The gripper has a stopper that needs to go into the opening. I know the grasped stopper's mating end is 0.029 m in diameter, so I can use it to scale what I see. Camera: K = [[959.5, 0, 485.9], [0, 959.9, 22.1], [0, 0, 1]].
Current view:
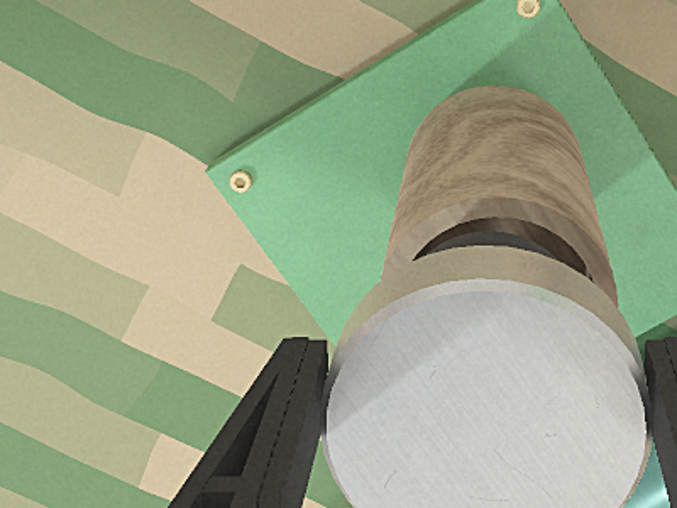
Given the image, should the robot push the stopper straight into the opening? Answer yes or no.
No. Shift the stopper 1 mm to the right. Then guide it straight in.
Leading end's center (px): (490, 312)
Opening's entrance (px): (497, 309)
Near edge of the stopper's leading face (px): (488, 231)
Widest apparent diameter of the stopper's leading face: 177 px
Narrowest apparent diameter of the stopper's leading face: 156 px
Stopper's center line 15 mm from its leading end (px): (487, 373)
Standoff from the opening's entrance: 2 mm
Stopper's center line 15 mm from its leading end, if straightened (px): (490, 371)
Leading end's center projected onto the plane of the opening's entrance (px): (490, 306)
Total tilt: 1.8 degrees
